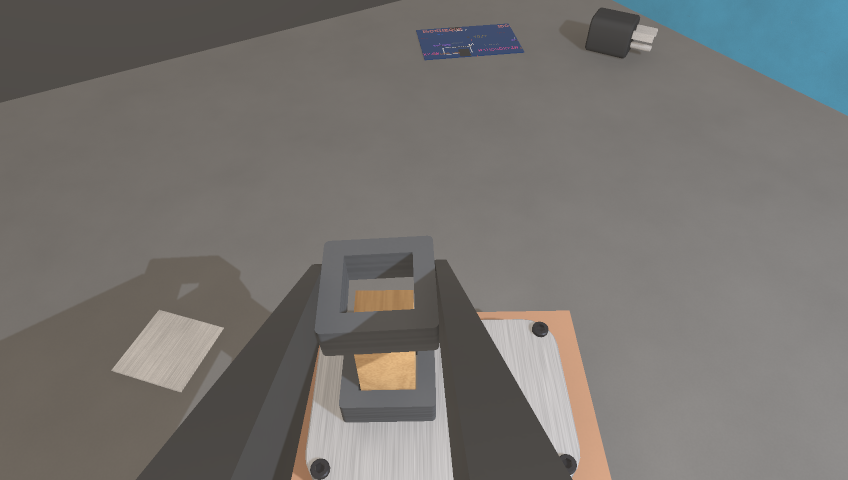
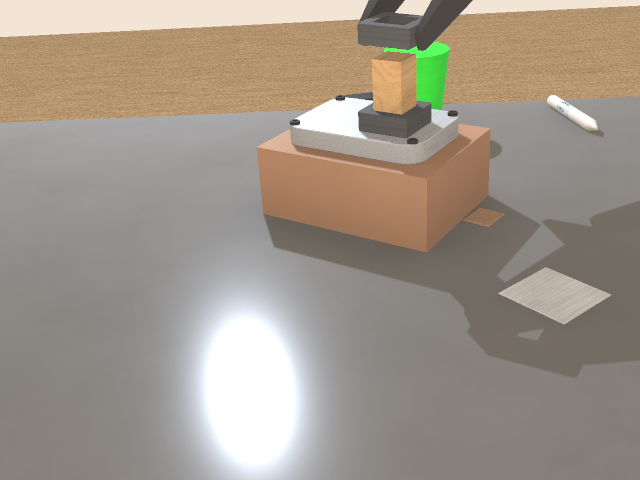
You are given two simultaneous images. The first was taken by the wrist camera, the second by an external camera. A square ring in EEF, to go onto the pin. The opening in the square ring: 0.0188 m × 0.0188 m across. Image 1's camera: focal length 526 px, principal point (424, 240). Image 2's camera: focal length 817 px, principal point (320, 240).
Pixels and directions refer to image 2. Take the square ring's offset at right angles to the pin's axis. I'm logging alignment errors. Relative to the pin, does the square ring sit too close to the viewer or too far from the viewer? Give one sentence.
It sits too far from the viewer.
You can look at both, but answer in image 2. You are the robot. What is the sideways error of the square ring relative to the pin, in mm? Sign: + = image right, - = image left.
+1.2 mm
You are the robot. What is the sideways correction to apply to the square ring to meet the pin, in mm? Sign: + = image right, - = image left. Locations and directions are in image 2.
-1.2 mm
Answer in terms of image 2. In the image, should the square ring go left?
Yes
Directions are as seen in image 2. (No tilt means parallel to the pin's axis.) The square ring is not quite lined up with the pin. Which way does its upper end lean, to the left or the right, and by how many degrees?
To the right, 2°
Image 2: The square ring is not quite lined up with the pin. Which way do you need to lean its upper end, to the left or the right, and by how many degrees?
To the left, 2°
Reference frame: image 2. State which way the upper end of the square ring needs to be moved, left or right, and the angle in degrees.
Left, 2 degrees
